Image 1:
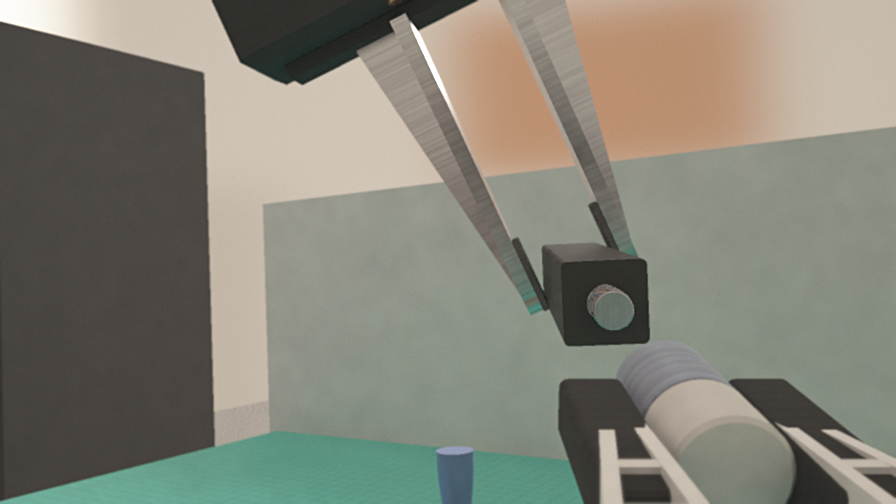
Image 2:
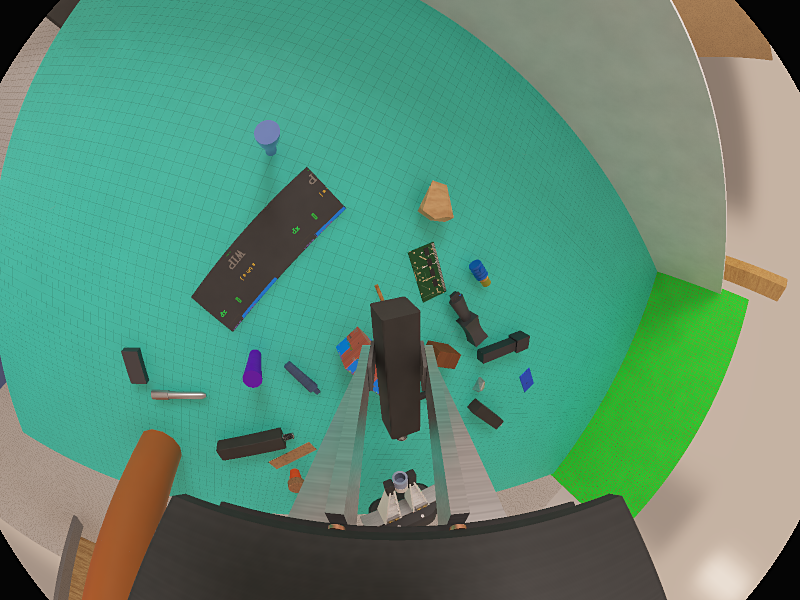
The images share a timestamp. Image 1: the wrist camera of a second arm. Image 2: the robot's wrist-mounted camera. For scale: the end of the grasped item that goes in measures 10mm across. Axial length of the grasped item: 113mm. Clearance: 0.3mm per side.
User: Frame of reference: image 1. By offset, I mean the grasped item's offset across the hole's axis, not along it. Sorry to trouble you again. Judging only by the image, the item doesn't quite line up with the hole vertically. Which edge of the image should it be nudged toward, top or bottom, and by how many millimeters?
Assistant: Top, 6.6 mm
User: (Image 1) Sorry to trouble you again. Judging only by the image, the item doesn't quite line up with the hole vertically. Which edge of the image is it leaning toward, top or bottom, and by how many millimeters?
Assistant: Bottom, 6.6 mm
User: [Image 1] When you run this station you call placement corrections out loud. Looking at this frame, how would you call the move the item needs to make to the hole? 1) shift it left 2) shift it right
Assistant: 1
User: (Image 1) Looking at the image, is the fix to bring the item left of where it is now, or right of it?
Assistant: The fix is to bring it left.
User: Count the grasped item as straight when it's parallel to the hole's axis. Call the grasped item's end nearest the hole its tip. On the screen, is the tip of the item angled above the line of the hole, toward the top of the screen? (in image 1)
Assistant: Yes
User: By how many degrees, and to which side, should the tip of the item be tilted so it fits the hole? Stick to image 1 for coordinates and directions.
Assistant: 4° to the right
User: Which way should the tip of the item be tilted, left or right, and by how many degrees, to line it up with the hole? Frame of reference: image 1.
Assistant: Right, 4 degrees
